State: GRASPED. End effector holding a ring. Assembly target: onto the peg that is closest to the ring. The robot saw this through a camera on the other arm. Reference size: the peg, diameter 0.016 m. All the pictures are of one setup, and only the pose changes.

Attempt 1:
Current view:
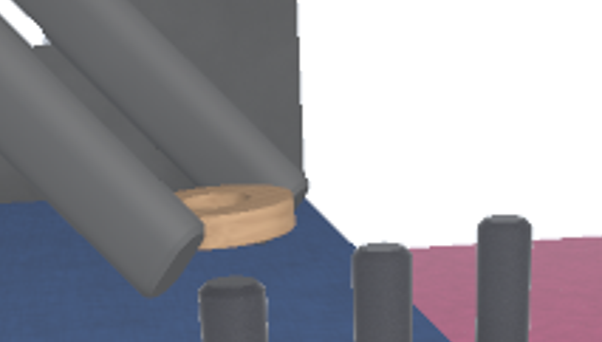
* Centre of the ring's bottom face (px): (218, 231)
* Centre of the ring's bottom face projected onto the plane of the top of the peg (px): (221, 283)

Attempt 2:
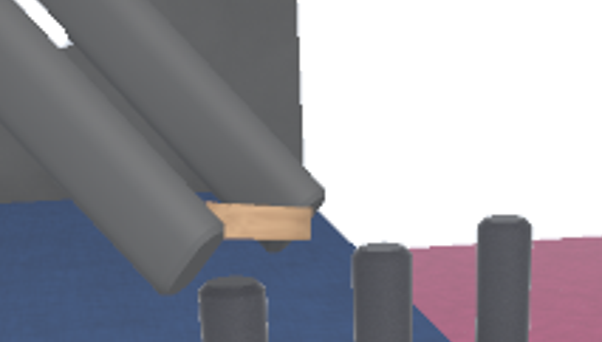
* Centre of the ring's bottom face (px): (233, 236)
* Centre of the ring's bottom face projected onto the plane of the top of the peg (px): (236, 283)

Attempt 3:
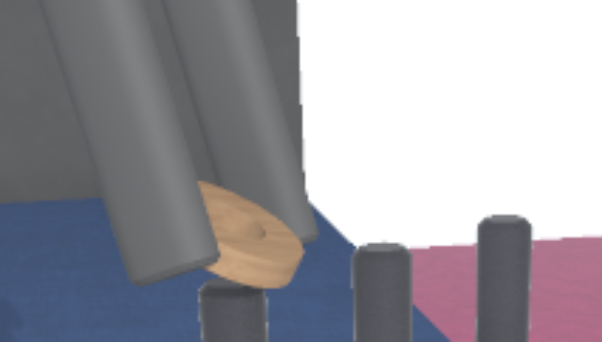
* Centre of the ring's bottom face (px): (220, 246)
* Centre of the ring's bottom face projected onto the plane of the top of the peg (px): (223, 283)

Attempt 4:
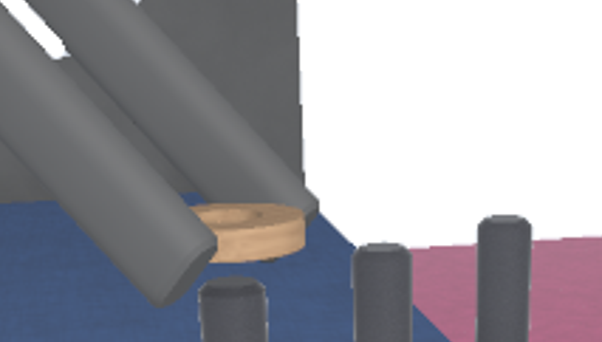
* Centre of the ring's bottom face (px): (228, 247)
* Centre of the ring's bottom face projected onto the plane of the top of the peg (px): (231, 281)

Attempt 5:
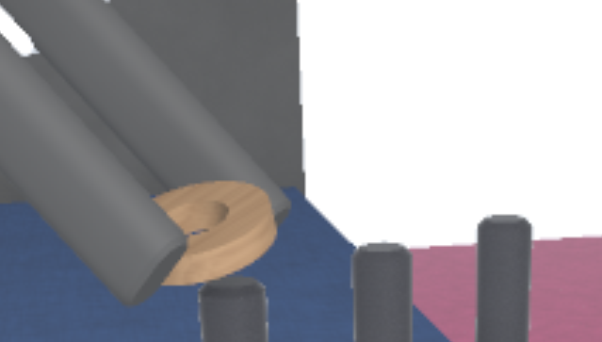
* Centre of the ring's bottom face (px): (201, 246)
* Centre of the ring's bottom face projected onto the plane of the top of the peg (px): (204, 283)

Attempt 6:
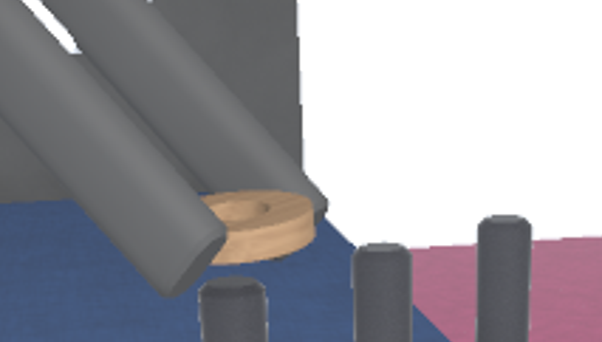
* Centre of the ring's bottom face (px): (238, 241)
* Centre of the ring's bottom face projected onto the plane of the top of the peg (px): (240, 282)

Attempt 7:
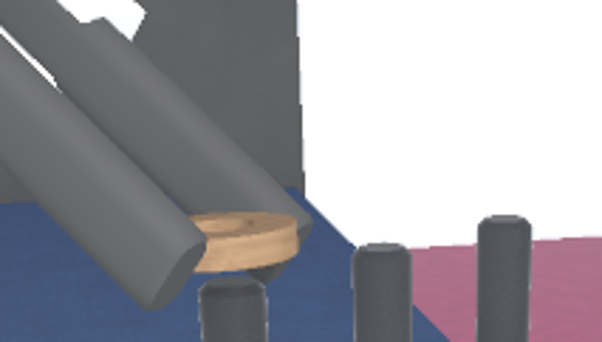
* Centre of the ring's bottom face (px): (221, 256)
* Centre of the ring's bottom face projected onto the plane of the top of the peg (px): (223, 286)

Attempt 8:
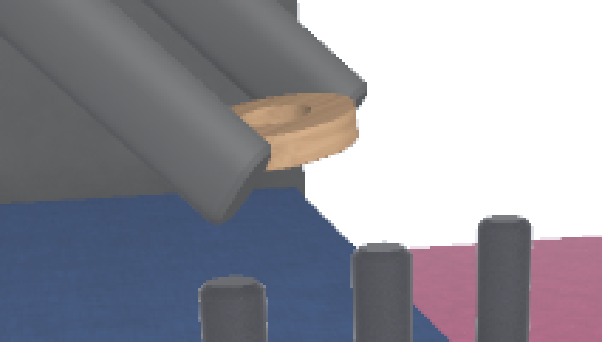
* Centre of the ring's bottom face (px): (279, 147)
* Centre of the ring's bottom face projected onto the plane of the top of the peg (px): (286, 283)
